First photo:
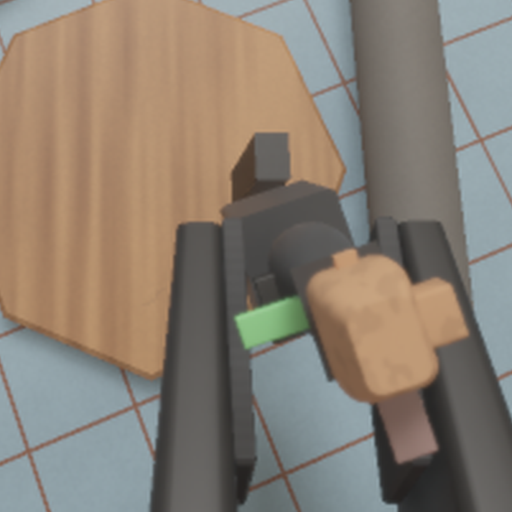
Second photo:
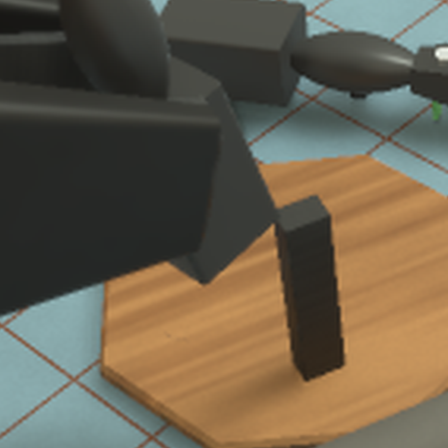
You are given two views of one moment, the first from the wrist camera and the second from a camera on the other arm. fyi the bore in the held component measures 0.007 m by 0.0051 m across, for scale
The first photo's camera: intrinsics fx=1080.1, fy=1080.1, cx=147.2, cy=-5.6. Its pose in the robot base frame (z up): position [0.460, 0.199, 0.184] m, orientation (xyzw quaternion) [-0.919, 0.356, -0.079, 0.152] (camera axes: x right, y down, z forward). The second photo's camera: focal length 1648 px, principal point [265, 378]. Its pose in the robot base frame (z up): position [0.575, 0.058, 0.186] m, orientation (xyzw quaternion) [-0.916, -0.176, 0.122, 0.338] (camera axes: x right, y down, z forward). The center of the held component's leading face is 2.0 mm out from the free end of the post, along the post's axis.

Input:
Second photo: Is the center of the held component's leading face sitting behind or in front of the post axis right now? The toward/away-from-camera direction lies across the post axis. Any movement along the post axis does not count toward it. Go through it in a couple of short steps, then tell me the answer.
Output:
The second photo: bottom at [215, 234], post at [301, 212]
The first photo: bottom at [279, 244], post at [272, 155]
Let g be the gap along the axis, d the offset away from the second photo's camera, and s the offset to the right in the second photo
s ≈ -11.8 mm
In the second photo it looks -1.4 mm out along the axis: 0.74 g + 0.67 d + 0.02 s = -1.4
In the first photo it looks 7.8 mm across the axis (right is positive): -0.94 d - 0.35 s = 7.8
Solving: g = 2.0 mm, d = -3.9 mm
=> in front
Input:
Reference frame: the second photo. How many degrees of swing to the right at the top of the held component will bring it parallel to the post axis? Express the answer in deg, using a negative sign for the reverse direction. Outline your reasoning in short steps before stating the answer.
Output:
Bottom at [215, 234]
30 mm back along its center line: [131, 67]
If it were straight, that would be at [183, 52]
The difference has a component of 53.9 px to the left
At about 8.32 px/mm, that's 53.9 / 8.32 = 6.5 mm
Its top leans asin(6.5 / 30) = 13° that way, so its bottom points to the right
=> 13
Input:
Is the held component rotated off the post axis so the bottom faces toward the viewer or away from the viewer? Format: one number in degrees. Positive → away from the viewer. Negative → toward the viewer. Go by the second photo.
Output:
1
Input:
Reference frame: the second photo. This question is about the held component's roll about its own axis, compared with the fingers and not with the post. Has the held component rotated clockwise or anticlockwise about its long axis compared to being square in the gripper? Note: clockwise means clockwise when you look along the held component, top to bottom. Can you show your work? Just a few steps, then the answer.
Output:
Across its bottom, its midline runs from [176, 269] to [253, 199]
Square in the fingers, that would run from [168, 261] to [262, 207]
So it's rolled about 18° anticlockwise
=> anticlockwise
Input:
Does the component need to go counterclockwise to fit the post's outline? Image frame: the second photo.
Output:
No
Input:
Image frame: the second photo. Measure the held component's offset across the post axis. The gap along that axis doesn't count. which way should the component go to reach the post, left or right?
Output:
right
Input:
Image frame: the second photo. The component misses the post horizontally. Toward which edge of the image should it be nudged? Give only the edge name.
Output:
right
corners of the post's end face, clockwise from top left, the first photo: [254, 131], [288, 131], [291, 179], [256, 179]
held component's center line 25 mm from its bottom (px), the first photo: [304, 266]
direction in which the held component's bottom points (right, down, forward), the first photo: [0.01, 0.13, 0.99]
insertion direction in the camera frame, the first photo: [-0.04, 0.33, 0.94]
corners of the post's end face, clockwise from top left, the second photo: [271, 210], [316, 193], [331, 214], [285, 232]
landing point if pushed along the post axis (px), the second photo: [217, 245]
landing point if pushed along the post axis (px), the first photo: [277, 245]
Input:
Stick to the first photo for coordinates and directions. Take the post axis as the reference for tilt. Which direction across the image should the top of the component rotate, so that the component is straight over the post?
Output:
Right
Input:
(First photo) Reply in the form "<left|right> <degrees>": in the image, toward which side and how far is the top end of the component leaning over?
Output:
left 3
